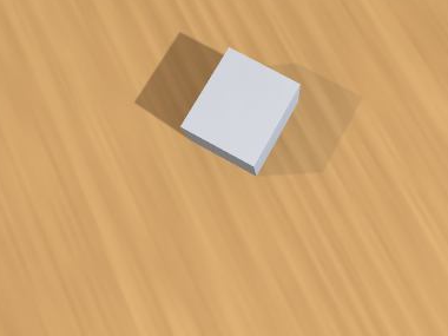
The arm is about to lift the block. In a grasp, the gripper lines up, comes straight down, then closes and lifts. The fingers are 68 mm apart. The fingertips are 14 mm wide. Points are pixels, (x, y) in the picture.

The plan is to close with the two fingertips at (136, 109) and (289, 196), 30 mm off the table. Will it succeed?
No.
